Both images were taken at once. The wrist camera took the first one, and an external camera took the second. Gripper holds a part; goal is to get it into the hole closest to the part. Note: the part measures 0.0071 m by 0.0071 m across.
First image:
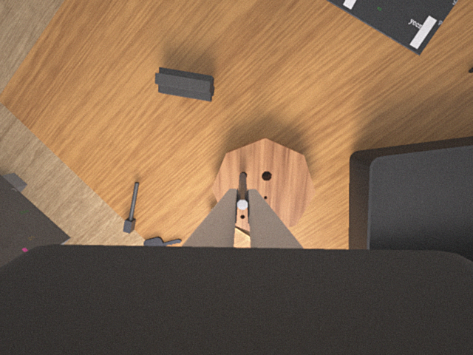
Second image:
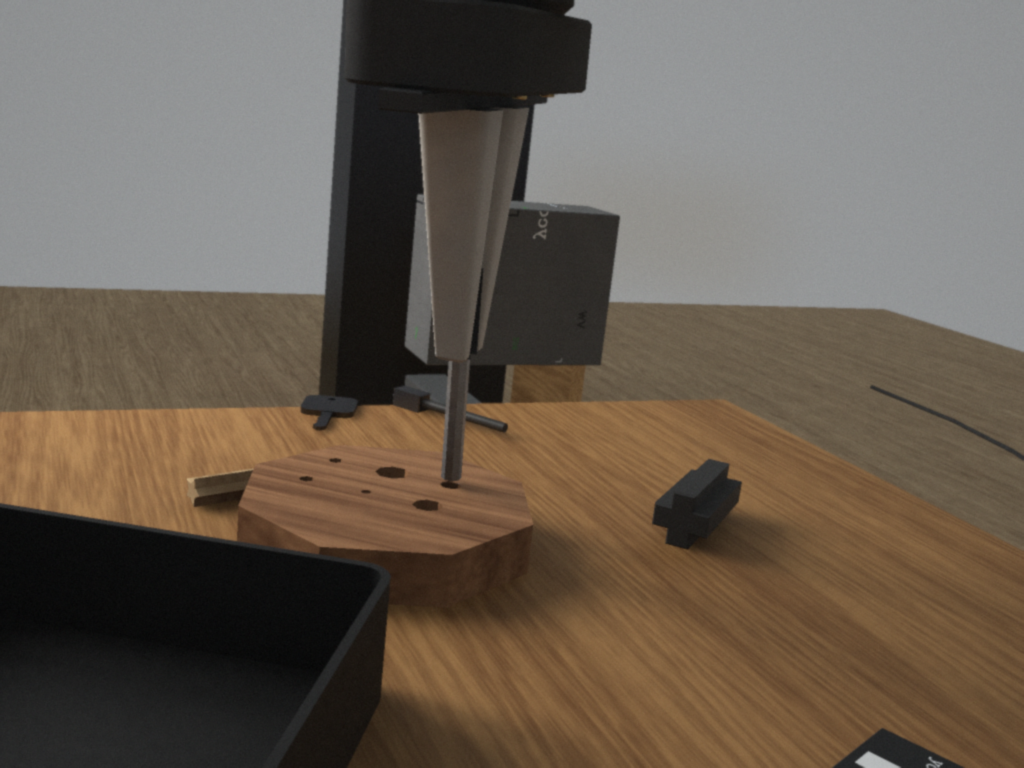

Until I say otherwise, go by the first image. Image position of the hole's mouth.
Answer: (243, 175)

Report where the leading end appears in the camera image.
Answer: (242, 176)

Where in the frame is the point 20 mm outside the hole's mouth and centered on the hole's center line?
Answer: (242, 181)

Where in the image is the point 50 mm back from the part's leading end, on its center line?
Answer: (242, 195)

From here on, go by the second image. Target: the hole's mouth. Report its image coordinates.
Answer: (451, 484)

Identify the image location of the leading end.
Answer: (451, 477)

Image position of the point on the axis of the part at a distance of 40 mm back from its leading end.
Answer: (458, 375)

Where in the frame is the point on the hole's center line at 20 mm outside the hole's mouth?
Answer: (456, 434)

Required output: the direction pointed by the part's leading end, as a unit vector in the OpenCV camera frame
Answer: [-0.08, 0.95, 0.30]

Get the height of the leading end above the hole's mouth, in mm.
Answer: 2.6 mm

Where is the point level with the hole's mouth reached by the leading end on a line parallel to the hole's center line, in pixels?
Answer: (450, 484)

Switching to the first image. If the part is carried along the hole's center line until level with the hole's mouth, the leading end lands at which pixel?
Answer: (242, 175)

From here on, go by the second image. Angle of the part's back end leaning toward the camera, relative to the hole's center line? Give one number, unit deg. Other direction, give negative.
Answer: 2

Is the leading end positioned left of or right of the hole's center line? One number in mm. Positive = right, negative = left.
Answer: -0.3

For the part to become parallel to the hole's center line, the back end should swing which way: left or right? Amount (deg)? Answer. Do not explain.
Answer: Right, 1°

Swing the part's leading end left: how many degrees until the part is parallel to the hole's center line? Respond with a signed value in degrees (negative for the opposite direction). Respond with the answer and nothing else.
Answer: 1
